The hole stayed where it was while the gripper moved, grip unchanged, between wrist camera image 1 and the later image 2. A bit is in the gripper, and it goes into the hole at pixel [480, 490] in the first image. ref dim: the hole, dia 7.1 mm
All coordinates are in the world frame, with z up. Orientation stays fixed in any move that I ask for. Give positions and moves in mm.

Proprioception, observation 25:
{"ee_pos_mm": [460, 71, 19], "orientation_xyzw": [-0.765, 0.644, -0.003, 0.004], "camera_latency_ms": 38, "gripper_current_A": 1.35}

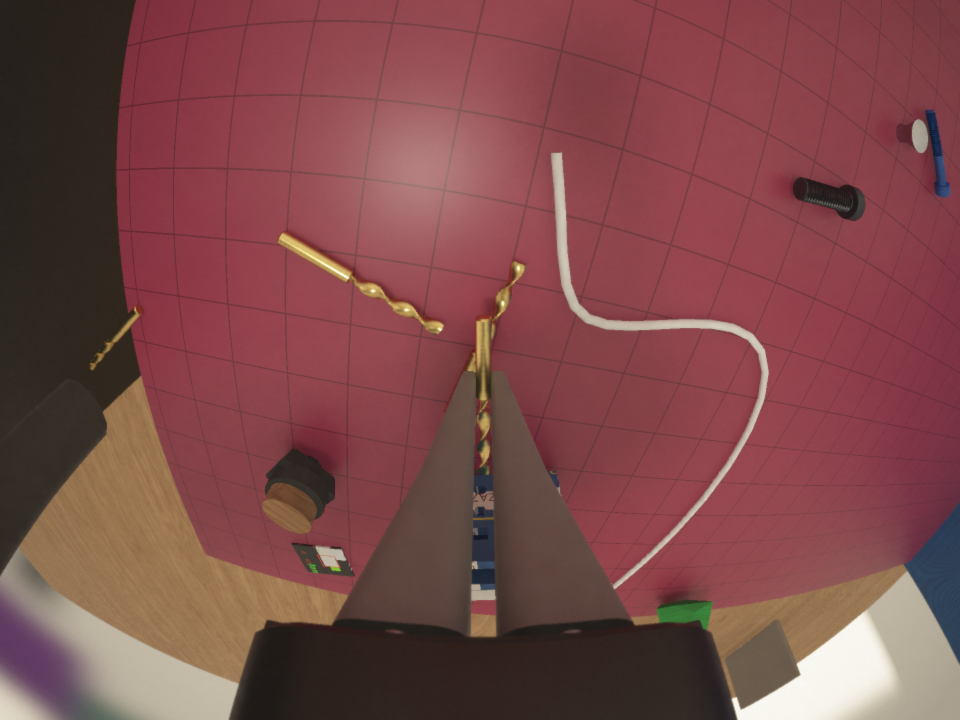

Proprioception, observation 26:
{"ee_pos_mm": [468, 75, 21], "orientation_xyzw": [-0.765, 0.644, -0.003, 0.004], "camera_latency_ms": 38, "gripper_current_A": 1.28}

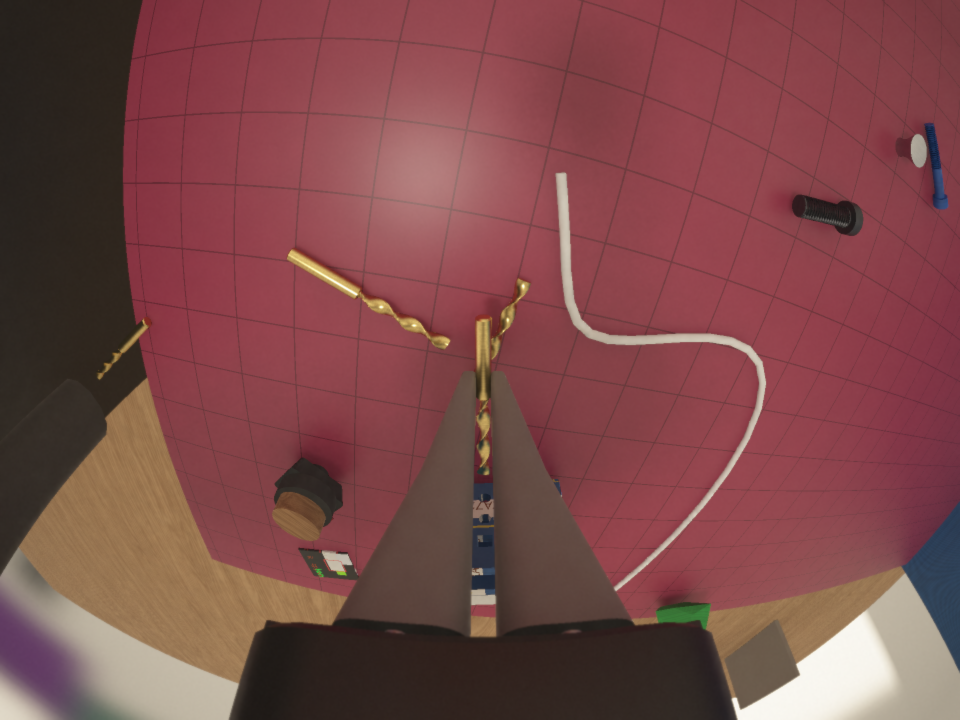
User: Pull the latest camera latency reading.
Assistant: 38 ms
